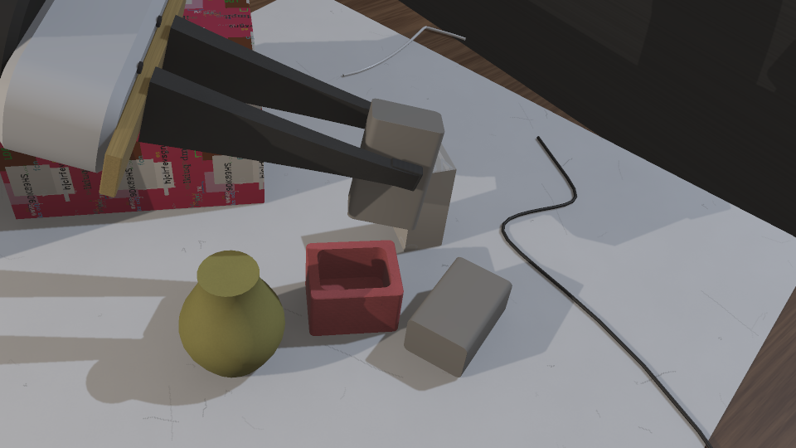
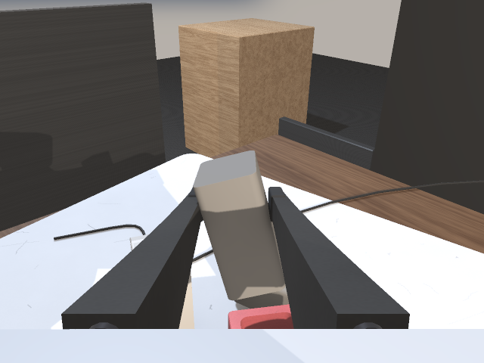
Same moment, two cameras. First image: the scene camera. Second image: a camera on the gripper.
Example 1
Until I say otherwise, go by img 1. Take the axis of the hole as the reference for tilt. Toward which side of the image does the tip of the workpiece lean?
Left

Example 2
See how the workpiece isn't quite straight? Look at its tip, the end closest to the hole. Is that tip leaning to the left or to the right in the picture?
Left

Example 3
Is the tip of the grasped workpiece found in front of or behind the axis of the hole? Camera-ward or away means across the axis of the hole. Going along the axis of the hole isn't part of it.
Behind

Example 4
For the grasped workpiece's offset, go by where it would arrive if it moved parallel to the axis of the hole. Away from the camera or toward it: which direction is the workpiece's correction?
Toward the camera.

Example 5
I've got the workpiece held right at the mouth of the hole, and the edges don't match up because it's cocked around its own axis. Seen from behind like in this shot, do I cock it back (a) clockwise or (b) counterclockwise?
b

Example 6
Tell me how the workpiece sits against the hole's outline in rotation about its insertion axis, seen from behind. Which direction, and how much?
Clockwise, 9 degrees

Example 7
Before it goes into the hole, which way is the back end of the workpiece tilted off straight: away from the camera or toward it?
The back end is tilted 15° away from the camera.
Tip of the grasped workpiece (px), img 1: [381, 211]
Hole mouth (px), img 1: [354, 268]
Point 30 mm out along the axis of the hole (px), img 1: [357, 225]
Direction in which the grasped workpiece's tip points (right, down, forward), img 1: [-0.24, 0.84, 0.49]
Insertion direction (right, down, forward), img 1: [-0.10, 0.70, 0.71]
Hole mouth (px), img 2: [274, 343]
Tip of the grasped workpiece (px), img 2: [255, 273]
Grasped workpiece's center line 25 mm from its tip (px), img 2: [241, 223]
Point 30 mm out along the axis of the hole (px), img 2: [277, 294]
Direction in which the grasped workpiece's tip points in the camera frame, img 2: [0.25, 0.91, 0.33]
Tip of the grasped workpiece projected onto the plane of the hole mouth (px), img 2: [254, 324]
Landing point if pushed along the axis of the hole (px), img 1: [376, 256]
